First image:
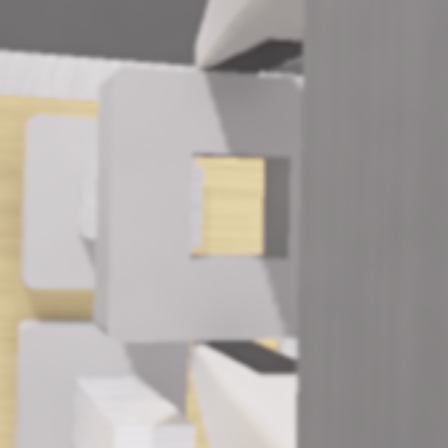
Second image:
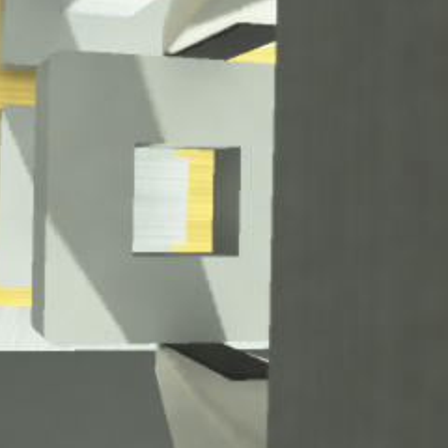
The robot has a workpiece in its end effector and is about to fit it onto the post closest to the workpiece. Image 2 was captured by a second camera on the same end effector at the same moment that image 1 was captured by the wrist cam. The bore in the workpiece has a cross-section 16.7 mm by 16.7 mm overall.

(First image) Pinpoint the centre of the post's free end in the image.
x=163, y=205
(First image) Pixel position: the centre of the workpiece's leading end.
x=217, y=206
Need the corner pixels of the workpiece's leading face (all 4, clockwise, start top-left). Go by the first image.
x=98, y=75, x=332, y=90, x=327, y=326, x=93, y=331
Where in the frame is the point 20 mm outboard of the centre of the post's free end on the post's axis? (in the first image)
x=192, y=205
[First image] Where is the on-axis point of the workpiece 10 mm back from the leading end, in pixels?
x=236, y=206
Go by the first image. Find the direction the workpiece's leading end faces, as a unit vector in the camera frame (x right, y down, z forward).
[-0.28, -0.01, 0.96]
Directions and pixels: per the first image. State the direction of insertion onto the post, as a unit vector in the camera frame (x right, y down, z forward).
[-0.28, -0.01, 0.96]
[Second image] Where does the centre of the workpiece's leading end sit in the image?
x=164, y=200
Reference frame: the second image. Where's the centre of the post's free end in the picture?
x=145, y=199
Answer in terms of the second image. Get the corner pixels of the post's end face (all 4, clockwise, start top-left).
x=104, y=153, x=188, y=158, x=185, y=244, x=101, y=242
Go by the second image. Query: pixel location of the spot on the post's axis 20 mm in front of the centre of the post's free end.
x=178, y=200
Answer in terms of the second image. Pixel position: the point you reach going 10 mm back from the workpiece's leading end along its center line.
x=183, y=200
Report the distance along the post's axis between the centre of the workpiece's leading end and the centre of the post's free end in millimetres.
23.2 mm
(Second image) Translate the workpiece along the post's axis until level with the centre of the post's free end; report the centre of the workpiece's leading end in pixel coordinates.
x=127, y=199
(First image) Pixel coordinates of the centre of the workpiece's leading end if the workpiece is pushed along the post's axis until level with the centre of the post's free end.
x=180, y=205
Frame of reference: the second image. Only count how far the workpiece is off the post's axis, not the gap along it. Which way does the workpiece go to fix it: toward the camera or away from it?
Away from the camera, 3.5 mm.
